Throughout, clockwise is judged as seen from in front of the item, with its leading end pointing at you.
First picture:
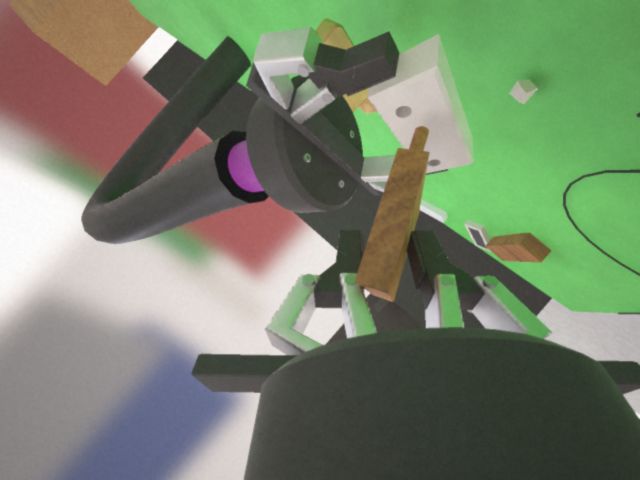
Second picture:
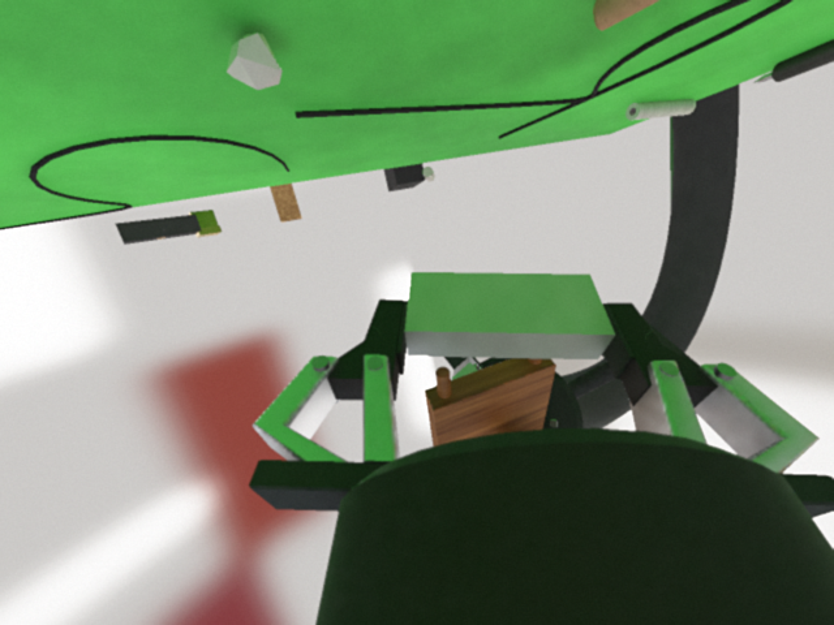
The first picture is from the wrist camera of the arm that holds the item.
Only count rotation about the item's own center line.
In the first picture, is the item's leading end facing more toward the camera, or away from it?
away

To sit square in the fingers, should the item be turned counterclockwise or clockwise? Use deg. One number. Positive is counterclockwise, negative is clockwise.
+14

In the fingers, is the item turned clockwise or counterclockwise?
clockwise
